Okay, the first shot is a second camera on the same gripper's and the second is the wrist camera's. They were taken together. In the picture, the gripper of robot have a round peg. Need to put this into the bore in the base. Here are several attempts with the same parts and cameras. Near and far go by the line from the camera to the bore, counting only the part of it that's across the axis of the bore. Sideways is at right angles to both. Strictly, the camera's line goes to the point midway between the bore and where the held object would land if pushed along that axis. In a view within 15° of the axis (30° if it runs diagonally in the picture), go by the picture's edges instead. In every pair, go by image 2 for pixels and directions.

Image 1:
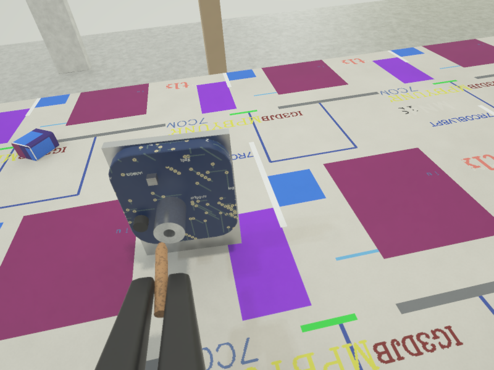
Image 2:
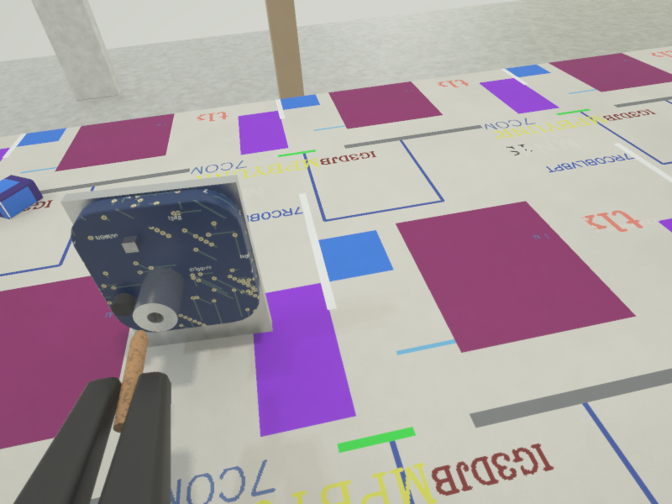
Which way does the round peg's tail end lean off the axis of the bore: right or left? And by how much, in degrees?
Right, 4 deg
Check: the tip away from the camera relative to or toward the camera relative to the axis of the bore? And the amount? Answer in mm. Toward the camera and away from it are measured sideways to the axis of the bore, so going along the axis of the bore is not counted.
Toward, 0.7 mm

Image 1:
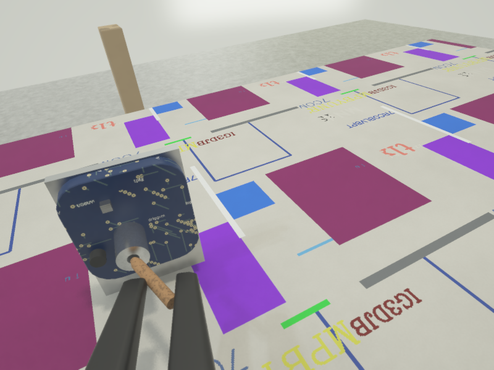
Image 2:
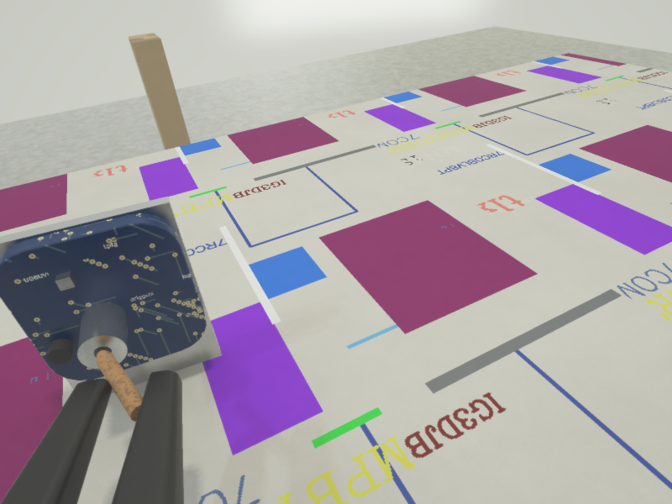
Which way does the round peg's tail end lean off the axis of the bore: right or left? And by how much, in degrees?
Right, 17 deg
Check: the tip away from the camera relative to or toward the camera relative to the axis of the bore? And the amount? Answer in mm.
Toward, 1.6 mm
